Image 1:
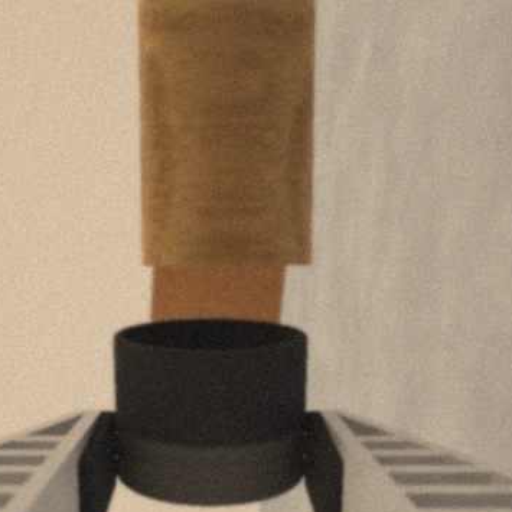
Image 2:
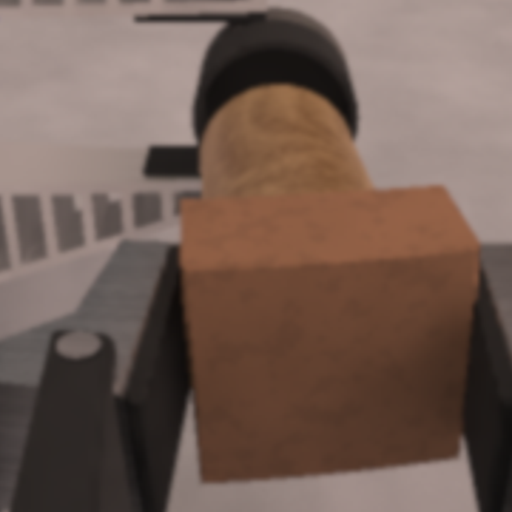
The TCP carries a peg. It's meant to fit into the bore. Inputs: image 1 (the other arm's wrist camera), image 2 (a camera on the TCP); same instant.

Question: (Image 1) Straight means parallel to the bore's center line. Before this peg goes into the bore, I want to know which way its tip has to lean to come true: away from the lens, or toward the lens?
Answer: Away from the lens
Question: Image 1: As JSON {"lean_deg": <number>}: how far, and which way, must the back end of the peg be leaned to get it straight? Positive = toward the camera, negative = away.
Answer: {"lean_deg": 5.2}
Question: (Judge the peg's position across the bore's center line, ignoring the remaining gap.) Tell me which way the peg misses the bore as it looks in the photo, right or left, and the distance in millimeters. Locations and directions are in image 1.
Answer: Right, 3 millimeters
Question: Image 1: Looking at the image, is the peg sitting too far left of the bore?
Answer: No
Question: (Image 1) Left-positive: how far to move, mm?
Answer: 3 mm
